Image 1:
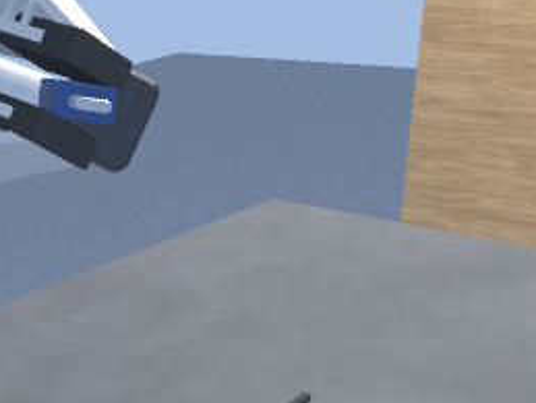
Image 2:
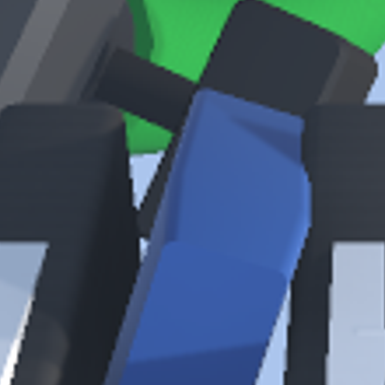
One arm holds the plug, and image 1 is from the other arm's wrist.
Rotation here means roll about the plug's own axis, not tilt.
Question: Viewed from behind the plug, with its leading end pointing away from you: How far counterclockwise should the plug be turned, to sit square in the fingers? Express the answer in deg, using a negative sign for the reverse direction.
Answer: 19
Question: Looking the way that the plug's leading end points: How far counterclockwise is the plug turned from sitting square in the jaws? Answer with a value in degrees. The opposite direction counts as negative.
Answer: -19
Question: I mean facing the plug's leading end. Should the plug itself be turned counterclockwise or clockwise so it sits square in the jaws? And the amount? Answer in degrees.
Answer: Clockwise, 19°
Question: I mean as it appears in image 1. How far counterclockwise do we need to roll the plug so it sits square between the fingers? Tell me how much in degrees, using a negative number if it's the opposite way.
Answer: -19
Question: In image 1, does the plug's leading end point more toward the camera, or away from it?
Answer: Toward
